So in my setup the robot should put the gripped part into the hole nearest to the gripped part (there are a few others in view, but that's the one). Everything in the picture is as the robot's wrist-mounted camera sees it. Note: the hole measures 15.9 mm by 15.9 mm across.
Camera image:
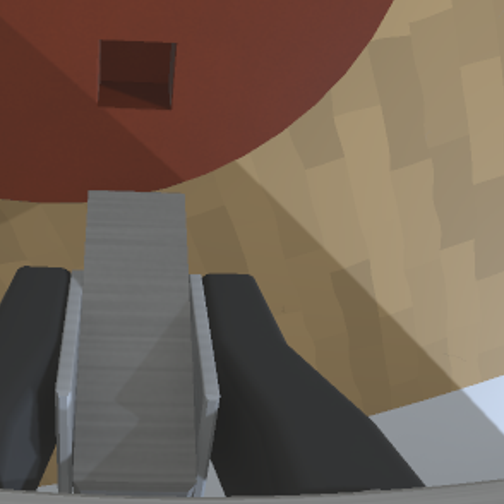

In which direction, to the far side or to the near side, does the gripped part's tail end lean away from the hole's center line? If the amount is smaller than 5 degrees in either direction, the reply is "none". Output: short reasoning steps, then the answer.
If it were straight, the gripped part would be seen about 38° from end-on
It's seen about 52° from end-on
Its tail end leans 52 - 38 = 14° to the far side, so its leading end points to the near side
Answer: Far side
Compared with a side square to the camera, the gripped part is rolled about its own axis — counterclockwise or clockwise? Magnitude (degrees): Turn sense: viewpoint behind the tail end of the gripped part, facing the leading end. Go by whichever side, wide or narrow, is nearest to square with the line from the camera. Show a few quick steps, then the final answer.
Across its leading end, its midline runs from [94, 216] to [174, 218]
Square to the camera, that would run from [94, 217] to [174, 217]
So it's rolled about 2° clockwise
Answer: 2 degrees clockwise
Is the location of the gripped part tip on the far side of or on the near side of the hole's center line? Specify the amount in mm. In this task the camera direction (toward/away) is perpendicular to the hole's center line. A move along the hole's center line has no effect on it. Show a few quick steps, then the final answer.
Leading end at [134, 217], hole at [135, 76]
Gap along the axis ≈ 49.2 mm
Pushed straight in, it lands at [135, 74]
Its miss has a component of 1.8 px to the near side
Scale that way ≈ 4.25 px/mm
Offset = 1.8 / 4.25 = 0.4 mm
Answer: 0.4 mm to the near side
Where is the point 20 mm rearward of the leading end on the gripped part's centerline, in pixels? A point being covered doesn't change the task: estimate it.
[133, 332]
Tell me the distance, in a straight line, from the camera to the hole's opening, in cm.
15.1 cm
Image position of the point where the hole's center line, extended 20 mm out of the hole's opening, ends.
[135, 123]
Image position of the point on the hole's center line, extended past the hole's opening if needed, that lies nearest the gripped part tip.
[134, 219]
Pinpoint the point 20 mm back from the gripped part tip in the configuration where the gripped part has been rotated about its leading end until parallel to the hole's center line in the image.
[133, 310]
